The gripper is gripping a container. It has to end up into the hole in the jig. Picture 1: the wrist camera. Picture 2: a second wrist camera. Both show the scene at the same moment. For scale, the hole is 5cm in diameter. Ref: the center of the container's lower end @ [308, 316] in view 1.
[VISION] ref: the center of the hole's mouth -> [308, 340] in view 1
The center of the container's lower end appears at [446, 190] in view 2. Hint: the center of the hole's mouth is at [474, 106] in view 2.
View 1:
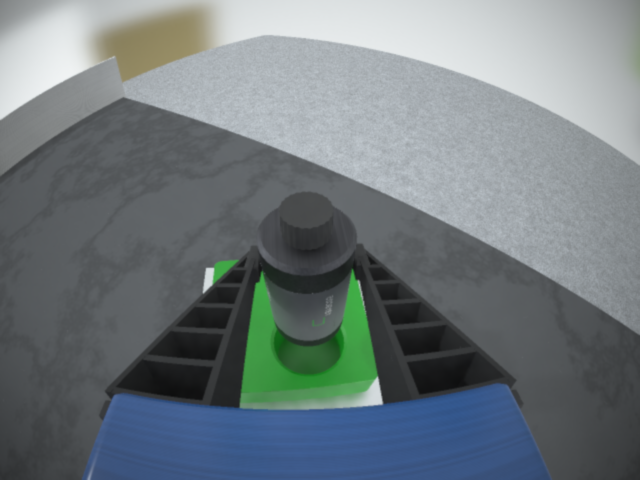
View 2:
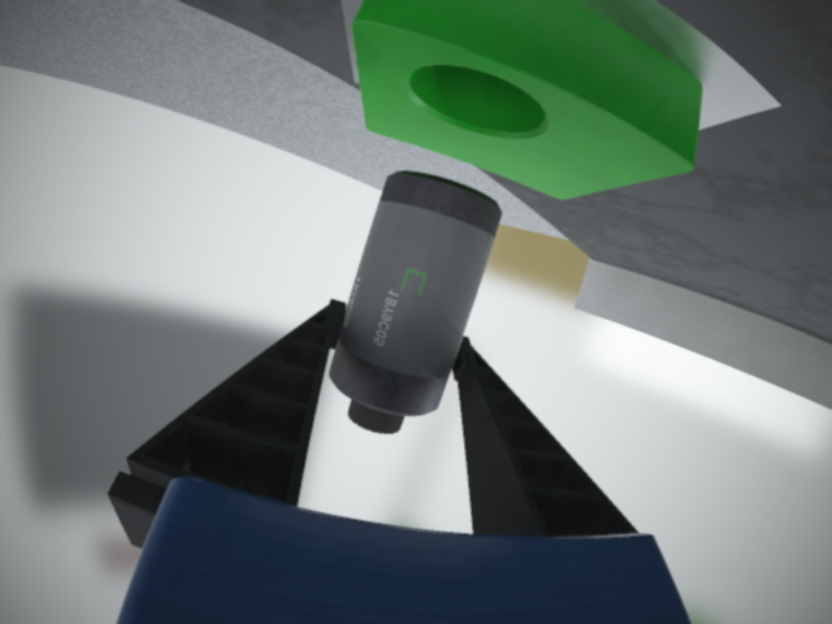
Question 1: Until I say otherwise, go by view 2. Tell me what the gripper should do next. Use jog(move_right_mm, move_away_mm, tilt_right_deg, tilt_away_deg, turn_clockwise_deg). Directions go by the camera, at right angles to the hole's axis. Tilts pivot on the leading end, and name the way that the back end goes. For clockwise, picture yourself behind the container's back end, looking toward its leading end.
jog(0.4, -2.0, 0, 0, 0)
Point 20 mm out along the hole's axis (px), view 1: [308, 328]
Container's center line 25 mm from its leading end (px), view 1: [307, 294]
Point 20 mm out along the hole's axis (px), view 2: [458, 155]
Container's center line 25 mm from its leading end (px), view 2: [424, 258]
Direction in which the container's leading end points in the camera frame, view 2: [0.30, -0.95, -0.13]
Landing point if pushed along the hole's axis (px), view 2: [472, 107]
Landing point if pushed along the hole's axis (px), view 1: [308, 337]
